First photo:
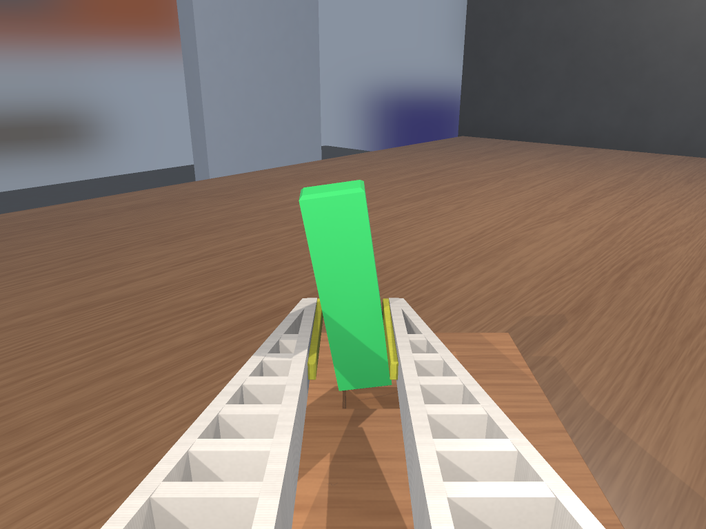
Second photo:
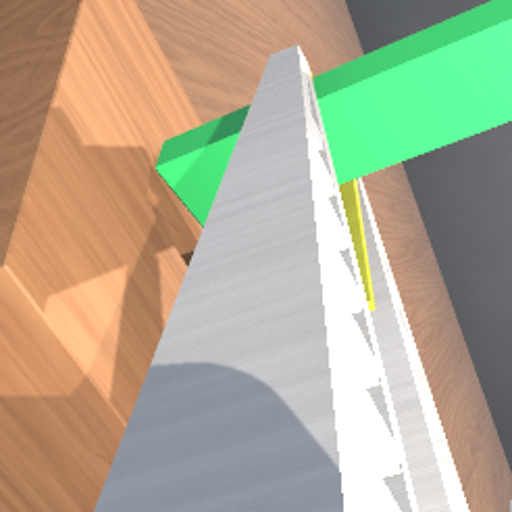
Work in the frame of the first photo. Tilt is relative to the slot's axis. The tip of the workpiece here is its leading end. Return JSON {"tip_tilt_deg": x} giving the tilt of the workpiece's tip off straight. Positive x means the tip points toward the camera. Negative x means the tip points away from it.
{"tip_tilt_deg": -10}
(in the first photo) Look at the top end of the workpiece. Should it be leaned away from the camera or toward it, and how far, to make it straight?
Away from the camera, 10 degrees
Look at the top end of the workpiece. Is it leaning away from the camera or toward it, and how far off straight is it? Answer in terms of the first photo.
Toward the camera, 10 degrees
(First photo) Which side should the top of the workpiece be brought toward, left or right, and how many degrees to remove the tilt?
Right, 8°
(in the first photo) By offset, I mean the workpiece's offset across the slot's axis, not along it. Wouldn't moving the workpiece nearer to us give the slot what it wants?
Yes
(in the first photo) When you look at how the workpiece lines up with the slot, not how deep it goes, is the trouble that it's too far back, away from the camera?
Yes
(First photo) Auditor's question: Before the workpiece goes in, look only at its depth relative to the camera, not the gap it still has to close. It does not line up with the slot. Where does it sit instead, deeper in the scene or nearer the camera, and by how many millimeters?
Deeper in the scene, 3.5 mm
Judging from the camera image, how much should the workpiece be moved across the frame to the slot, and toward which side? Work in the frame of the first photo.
4.9 mm toward the right
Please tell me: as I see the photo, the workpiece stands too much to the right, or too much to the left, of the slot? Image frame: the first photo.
Too much to the left
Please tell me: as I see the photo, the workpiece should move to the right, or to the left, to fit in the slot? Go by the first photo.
To the right
